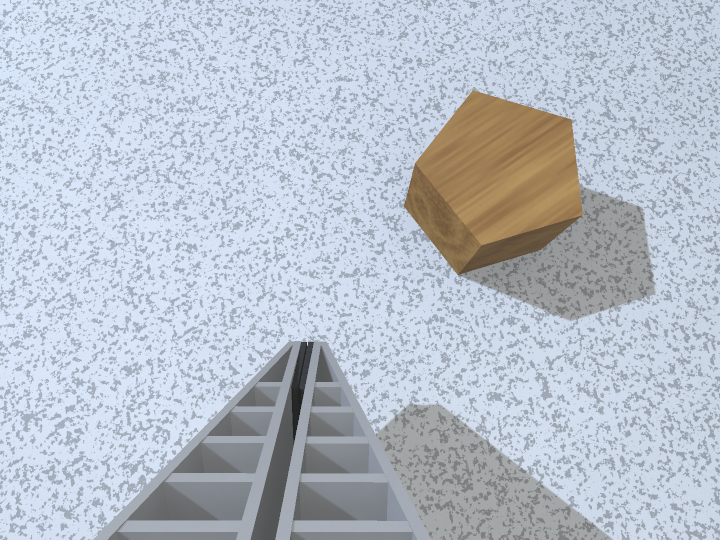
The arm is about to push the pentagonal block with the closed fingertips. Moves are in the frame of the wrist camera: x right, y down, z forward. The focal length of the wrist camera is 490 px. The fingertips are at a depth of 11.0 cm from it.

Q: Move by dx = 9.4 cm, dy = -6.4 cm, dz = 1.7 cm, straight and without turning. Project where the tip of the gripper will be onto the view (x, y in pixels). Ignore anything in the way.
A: (681, 108)

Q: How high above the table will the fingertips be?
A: 2.4 cm

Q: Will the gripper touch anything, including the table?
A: Yes

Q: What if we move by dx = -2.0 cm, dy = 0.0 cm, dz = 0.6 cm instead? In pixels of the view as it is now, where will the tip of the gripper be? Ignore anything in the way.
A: (228, 365)

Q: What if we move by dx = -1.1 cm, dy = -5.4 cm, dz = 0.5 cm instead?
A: (264, 137)

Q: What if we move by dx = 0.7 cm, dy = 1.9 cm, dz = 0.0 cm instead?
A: (340, 455)
